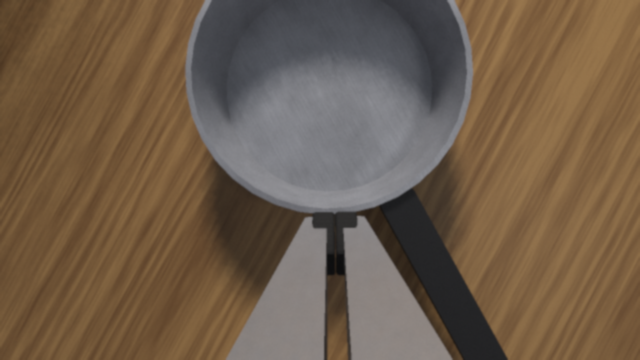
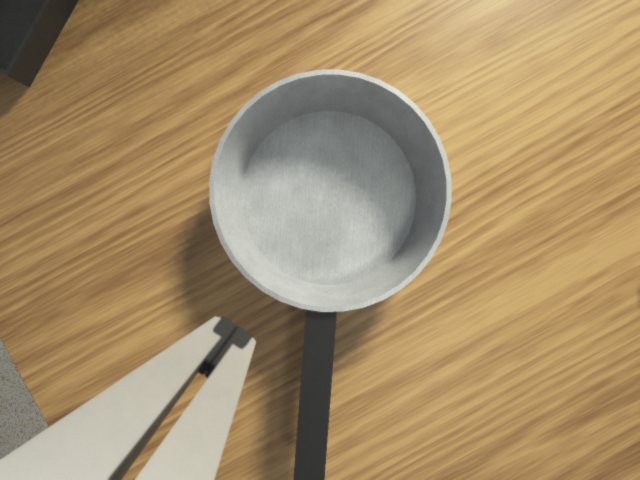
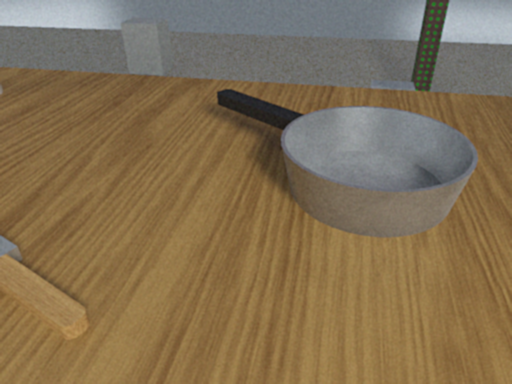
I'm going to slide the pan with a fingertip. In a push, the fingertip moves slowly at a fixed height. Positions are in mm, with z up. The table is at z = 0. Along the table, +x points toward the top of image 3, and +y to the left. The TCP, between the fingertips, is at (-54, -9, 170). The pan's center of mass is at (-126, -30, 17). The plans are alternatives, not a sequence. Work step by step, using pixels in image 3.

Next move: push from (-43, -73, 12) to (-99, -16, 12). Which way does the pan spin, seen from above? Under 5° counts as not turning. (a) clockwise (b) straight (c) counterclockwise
Center of mass: (362, 170)
Path: (385, 137) to (343, 161)
Looking along the push, its line passes 28 mm right of the center of mass.
Pushing on the right turns it counterclockwise.
Answer: c

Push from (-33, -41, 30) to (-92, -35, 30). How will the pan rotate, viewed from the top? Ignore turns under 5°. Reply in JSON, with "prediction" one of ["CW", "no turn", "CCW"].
Center of mass: (362, 170)
Path: (356, 119) to (362, 143)
Looking along the push, its line passes 2 mm left of the center of mass.
That leaves almost no lever to turn it.
Answer: {"prediction": "no turn"}

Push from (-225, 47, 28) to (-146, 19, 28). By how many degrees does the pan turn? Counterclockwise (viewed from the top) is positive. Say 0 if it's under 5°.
Center of mass: (362, 170)
Path: (289, 225) to (315, 171)
Looking along the push, its line passes 39 mm left of the center of mass.
Pushing on the left turns it clockwise.
Answer: -23

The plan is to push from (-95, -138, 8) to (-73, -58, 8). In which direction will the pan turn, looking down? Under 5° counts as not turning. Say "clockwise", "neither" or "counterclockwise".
Center of mass: (362, 170)
Path: (461, 161) to (377, 152)
Looking along the push, its line passes 58 mm right of the center of mass.
Pushing on the right turns it counterclockwise.
Answer: counterclockwise
